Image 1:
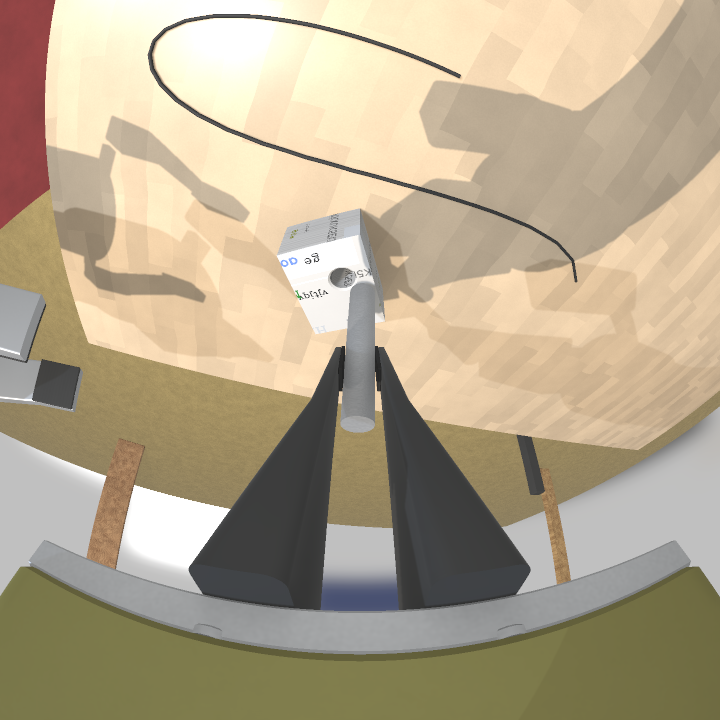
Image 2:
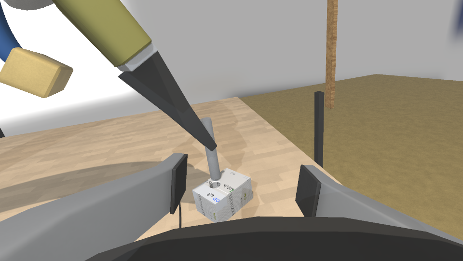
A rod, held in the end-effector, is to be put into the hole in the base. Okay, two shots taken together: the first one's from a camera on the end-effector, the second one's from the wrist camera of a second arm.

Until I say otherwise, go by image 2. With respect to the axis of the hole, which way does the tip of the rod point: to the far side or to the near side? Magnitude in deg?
1° to the far side

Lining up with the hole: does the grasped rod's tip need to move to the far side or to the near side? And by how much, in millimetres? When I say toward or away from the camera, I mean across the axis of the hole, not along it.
11.4 mm to the near side

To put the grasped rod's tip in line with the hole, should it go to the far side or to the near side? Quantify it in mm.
11.4 mm to the near side
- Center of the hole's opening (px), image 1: [342, 279]
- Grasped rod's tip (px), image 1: [362, 292]
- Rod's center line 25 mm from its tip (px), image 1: [361, 327]
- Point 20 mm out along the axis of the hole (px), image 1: [340, 305]
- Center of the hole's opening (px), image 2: [214, 184]
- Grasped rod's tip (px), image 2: [215, 176]
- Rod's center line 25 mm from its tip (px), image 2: [212, 158]
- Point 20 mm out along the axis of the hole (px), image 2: [211, 169]
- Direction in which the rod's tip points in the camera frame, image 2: [0.12, 0.92, 0.37]
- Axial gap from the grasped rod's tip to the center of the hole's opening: 2.8 mm
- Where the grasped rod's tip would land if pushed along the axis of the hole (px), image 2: [216, 178]
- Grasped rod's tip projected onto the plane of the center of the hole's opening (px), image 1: [362, 289]

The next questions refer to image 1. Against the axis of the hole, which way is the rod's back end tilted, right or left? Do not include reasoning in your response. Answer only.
Left

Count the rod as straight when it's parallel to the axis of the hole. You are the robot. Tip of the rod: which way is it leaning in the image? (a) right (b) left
a
